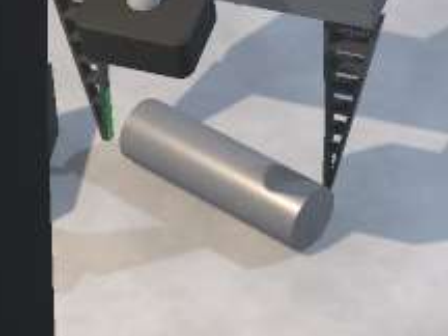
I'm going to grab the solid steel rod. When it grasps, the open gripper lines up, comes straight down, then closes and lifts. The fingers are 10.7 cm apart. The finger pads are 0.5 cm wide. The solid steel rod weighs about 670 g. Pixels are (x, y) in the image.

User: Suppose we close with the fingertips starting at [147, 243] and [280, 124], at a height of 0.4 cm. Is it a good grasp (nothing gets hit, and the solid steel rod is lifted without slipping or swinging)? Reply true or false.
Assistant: true
